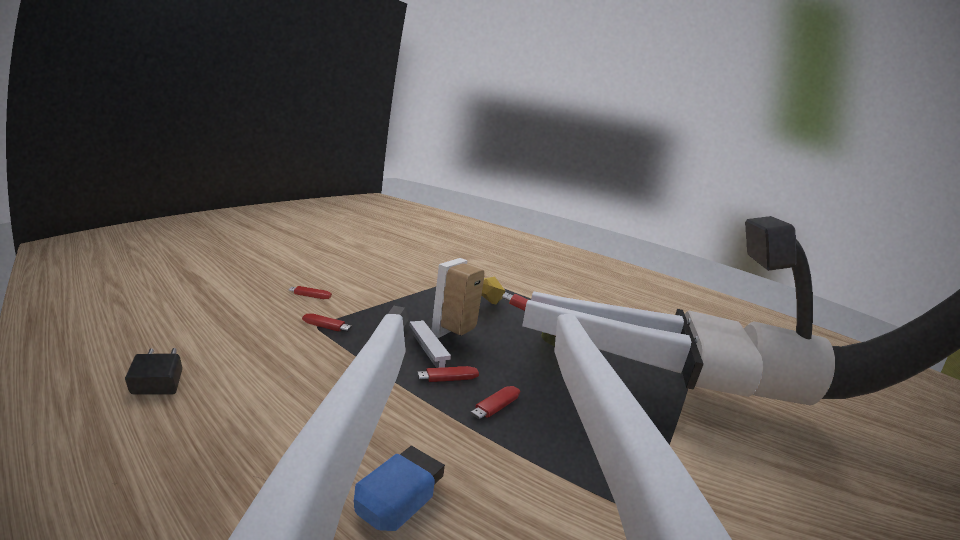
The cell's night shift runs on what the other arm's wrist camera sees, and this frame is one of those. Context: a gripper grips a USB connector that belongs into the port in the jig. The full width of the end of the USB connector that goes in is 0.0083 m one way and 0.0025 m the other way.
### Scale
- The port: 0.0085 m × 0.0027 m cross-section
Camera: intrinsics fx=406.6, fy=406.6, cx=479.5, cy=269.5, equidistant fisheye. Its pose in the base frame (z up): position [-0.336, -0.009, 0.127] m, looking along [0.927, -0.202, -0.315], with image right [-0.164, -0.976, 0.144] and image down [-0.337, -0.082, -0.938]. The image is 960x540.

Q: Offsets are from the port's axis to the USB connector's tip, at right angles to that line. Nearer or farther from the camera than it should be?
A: nearer

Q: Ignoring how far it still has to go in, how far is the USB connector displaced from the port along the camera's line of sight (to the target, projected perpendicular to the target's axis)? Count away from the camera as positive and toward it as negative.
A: -3.4 mm

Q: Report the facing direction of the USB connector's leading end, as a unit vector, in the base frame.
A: [0.49, 0.85, 0.18]

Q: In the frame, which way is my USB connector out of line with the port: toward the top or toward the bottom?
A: bottom

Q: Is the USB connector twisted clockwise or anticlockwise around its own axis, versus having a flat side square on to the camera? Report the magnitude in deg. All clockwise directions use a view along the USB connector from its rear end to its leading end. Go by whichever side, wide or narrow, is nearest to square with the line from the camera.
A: Can't tell exactly from this view: somewhere between 9° clockwise and 34° anticlockwise. I'd look again from closer, or from another side.

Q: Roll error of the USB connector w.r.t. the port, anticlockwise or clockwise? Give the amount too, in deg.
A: Hard to tell from this view: probably between 24° clockwise and 19° anticlockwise. A closer look or another angle would help.

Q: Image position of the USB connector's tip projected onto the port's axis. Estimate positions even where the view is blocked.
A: [506, 293]

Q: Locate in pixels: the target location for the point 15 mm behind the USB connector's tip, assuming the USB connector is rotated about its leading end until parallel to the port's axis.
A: [520, 300]

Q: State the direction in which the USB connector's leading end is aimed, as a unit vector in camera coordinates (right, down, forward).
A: [-0.89, -0.41, 0.23]

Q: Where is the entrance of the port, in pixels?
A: [477, 282]

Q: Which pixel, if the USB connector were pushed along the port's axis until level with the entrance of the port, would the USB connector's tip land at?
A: [474, 284]

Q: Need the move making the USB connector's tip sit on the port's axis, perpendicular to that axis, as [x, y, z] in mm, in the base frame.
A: [2.8, -2.5, 0.2]

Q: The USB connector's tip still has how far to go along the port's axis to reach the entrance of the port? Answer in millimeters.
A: 26.8 mm

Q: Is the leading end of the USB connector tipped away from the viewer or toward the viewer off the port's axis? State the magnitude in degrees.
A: toward, 15°

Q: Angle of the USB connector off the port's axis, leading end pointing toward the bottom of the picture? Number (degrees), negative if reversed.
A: -5

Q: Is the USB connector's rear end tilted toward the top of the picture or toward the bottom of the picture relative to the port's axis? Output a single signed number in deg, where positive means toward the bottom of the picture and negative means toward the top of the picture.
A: +5

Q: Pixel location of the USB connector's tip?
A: [503, 294]
